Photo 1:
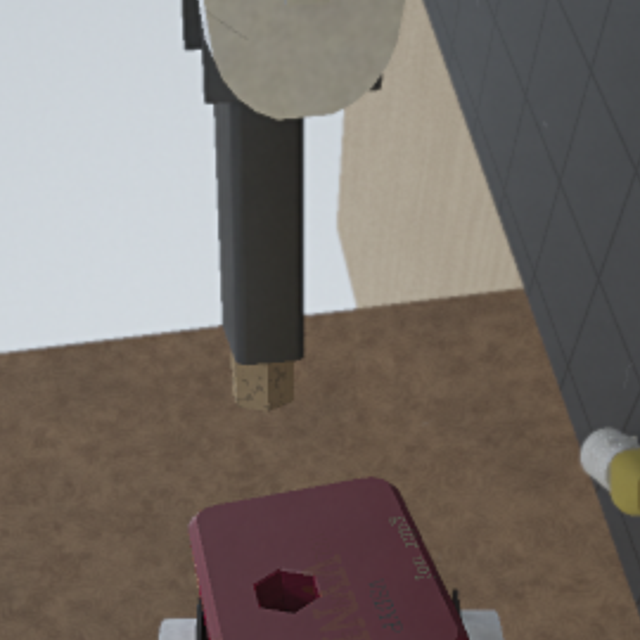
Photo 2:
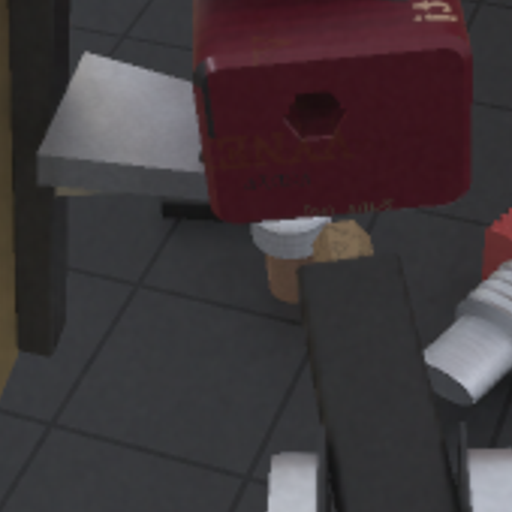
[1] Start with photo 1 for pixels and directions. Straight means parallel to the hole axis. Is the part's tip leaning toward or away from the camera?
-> It's leaning toward the camera.
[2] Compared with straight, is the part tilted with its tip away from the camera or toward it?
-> It's tilted with its tip toward the camera.
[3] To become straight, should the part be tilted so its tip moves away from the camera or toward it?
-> It should be tilted so its tip moves away from the camera.
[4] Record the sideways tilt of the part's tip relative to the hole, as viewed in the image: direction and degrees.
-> Left, 5°
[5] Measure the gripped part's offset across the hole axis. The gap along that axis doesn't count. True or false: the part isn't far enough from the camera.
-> False
